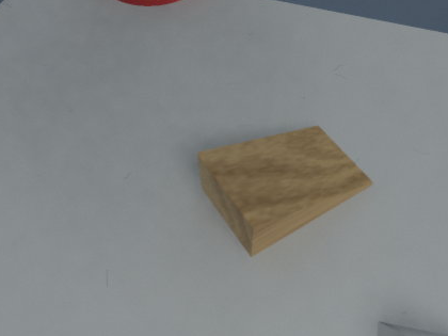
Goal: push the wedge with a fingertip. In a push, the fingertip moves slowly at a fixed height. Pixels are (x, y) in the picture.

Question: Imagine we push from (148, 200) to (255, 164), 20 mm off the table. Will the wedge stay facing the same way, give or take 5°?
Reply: No.
